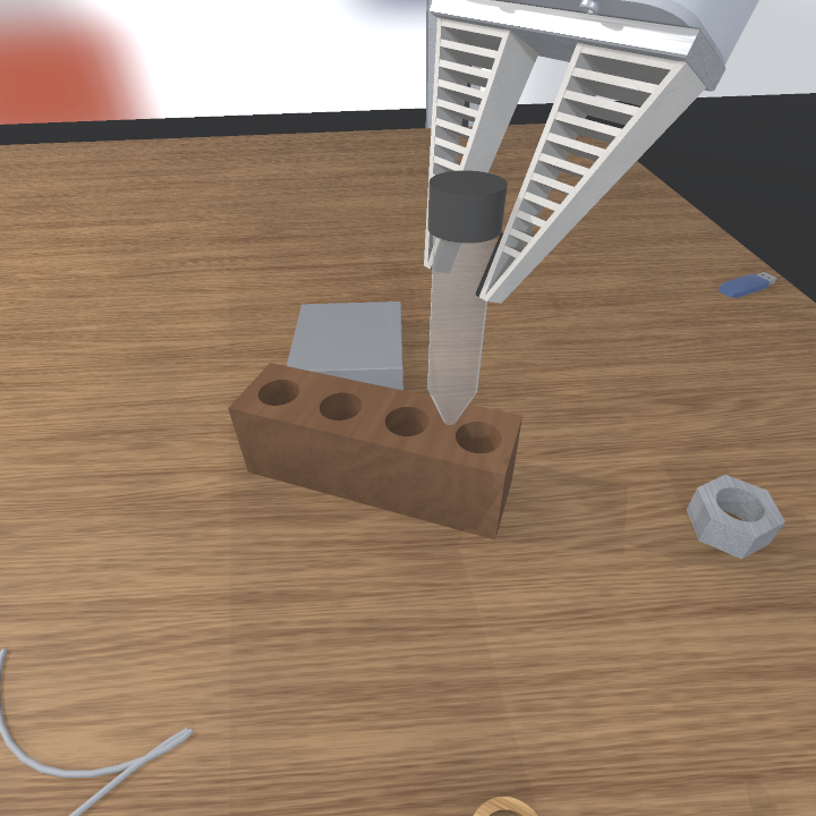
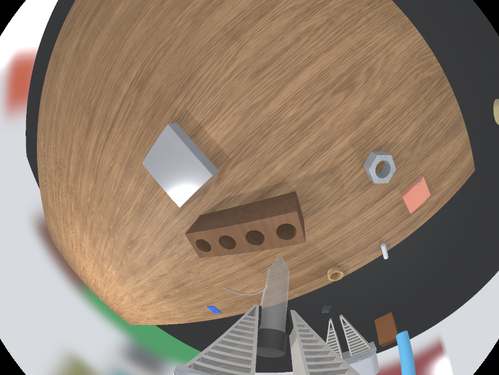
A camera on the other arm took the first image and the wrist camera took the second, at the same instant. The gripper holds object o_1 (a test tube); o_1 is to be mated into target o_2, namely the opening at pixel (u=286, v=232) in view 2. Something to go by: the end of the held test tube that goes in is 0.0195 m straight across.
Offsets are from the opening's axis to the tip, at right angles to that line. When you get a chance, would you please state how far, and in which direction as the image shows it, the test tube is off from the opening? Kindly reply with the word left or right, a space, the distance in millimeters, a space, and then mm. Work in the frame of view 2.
left 3.9 mm
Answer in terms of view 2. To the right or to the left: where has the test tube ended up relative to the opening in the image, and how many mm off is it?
To the left, 3.9 mm
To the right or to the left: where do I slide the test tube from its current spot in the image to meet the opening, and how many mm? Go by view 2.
To the right, 3.9 mm
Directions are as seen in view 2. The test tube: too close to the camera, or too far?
Too far
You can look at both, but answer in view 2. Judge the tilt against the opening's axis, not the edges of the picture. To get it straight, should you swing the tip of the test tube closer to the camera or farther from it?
closer
